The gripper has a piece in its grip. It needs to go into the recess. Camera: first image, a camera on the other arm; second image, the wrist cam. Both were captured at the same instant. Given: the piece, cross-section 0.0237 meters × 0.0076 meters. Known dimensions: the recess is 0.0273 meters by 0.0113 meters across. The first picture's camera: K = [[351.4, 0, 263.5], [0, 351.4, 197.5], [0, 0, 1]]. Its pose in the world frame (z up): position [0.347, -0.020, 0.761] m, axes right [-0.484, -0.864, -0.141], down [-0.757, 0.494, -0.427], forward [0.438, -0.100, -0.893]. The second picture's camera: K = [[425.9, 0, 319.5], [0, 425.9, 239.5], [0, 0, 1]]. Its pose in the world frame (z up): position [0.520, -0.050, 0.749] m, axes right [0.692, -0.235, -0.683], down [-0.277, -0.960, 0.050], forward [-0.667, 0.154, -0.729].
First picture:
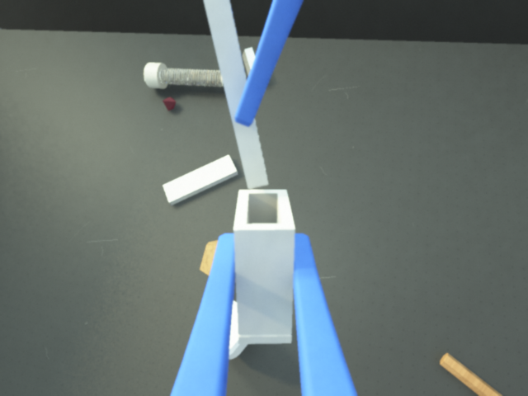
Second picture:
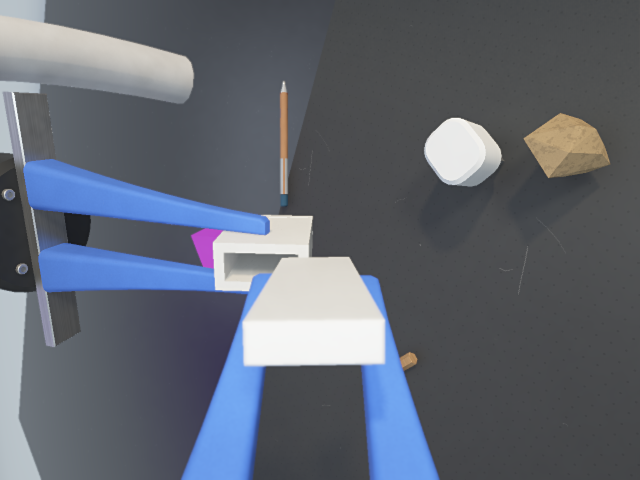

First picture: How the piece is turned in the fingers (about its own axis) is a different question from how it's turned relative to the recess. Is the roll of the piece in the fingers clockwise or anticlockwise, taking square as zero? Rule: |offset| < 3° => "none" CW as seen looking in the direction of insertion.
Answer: none
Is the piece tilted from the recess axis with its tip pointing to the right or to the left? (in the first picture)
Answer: Right
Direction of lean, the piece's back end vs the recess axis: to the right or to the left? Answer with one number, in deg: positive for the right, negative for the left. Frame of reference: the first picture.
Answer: -11
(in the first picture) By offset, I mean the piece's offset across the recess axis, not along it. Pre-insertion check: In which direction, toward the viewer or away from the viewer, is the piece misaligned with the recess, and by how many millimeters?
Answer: Away from the viewer, 20 mm
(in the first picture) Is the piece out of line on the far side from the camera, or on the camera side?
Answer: On the far side from the camera, 20 mm.
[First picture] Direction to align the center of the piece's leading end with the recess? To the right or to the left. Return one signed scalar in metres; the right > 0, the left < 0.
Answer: 0.002
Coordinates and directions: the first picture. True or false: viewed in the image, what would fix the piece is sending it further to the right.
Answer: True
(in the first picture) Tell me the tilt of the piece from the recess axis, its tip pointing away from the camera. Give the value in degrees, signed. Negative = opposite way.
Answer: -1
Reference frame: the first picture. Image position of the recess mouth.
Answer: (263, 206)
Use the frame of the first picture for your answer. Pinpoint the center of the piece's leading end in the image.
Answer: (257, 178)
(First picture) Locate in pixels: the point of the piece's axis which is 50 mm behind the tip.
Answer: (227, 43)
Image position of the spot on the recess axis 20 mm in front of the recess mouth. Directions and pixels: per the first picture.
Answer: (263, 150)
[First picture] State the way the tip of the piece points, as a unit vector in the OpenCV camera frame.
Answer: [0.20, 0.92, 0.34]
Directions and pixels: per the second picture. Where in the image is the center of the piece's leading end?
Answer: (315, 267)
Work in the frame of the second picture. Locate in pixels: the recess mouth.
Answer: (261, 267)
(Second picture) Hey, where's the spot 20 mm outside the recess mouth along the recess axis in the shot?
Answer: (251, 289)
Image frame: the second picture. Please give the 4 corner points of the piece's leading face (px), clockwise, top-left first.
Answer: (283, 259), (347, 258), (347, 276), (284, 277)
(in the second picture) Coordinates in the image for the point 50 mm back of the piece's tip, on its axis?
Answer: (315, 300)
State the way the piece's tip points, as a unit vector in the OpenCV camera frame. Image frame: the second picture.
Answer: [-0.01, -0.09, 1.00]
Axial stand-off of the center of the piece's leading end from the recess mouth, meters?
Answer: 0.004 m
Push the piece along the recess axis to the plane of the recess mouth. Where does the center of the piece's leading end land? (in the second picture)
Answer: (316, 264)
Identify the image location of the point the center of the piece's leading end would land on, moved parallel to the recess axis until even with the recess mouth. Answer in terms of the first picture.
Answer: (257, 187)
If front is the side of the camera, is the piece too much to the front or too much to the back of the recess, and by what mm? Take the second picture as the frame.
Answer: Too much to the front, 7 mm.
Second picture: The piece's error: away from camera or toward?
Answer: Toward the camera.
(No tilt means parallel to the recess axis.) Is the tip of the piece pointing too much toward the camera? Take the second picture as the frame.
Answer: No
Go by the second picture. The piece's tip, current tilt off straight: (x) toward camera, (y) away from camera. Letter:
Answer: y
